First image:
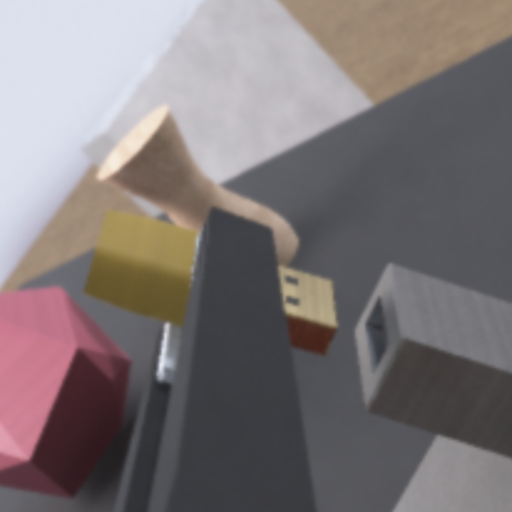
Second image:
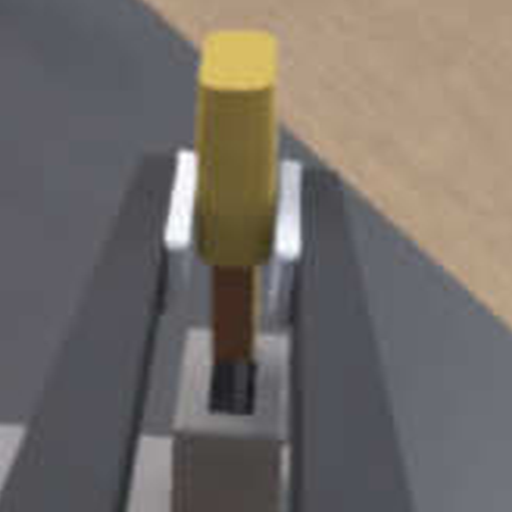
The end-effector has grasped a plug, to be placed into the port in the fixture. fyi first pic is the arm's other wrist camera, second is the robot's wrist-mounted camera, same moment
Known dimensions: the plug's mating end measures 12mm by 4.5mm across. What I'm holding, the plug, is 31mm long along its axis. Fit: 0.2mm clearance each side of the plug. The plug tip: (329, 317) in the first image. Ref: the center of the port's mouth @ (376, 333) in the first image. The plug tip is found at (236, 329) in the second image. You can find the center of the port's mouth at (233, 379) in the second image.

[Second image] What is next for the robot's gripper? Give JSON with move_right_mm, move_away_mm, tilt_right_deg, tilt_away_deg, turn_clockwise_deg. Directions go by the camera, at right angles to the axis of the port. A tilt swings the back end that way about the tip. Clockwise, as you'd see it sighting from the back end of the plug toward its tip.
{"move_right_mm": 0.0, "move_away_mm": -0.1, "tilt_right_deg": 2, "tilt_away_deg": 0, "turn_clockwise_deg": 0}
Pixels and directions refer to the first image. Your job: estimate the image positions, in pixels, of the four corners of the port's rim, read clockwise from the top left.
(380, 293), (389, 344), (372, 376), (364, 324)
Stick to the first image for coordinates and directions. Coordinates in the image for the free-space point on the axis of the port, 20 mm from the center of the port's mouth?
(227, 284)
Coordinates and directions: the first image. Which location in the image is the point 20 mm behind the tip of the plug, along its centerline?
(177, 274)
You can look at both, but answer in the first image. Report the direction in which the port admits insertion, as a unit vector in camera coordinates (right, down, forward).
[0.95, 0.31, 0.08]
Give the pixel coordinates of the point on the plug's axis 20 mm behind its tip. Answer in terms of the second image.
(237, 159)
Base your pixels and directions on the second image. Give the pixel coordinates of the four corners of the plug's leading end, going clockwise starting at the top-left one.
(217, 297), (259, 299), (255, 363), (211, 361)
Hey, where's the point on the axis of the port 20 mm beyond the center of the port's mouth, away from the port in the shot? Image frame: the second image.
(242, 216)
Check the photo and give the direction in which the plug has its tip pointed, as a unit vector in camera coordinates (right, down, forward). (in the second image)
[0.02, 0.87, 0.49]
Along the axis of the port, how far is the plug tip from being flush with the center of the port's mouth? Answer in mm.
6.3 mm
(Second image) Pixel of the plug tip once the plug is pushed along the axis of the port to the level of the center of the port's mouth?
(233, 378)
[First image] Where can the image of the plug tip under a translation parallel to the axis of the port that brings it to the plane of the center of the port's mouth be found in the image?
(376, 333)
